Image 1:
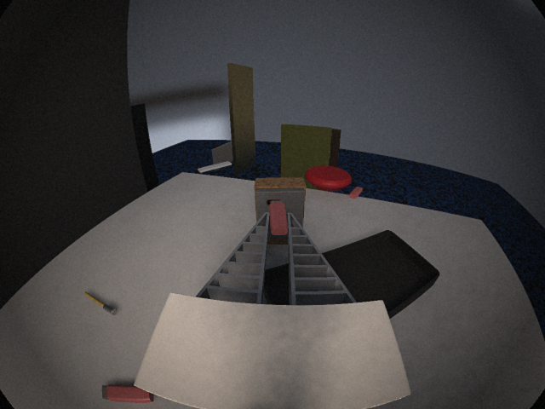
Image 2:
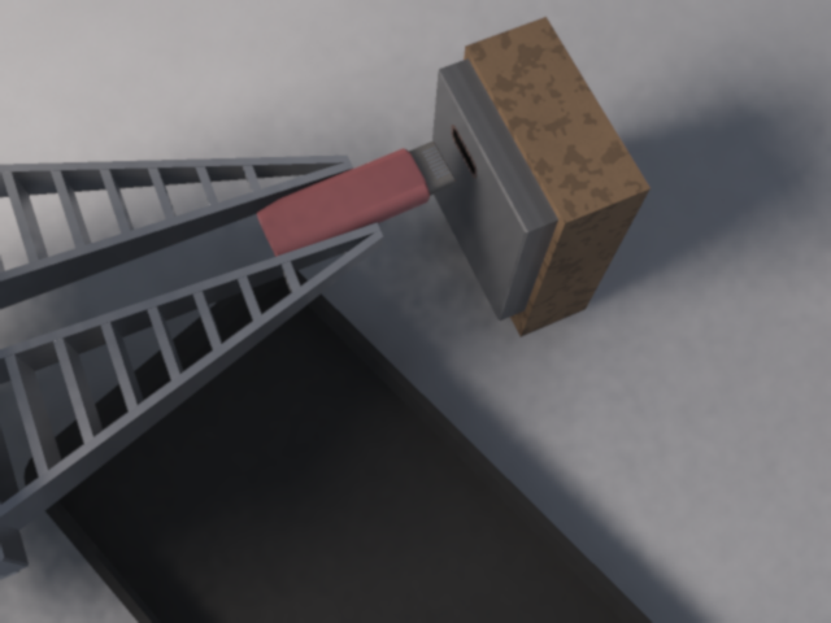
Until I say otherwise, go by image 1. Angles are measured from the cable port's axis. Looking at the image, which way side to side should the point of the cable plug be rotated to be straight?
Right
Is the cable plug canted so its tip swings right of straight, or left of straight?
Left
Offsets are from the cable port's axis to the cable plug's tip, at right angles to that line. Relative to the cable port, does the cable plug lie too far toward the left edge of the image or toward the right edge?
It lies too far toward the right edge.
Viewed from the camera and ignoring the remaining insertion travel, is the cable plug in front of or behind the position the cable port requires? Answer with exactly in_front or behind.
in_front
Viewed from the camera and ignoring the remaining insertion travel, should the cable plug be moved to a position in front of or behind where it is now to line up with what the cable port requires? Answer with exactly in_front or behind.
behind
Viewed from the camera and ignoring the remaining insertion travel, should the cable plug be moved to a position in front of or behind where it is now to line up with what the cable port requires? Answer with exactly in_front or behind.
behind
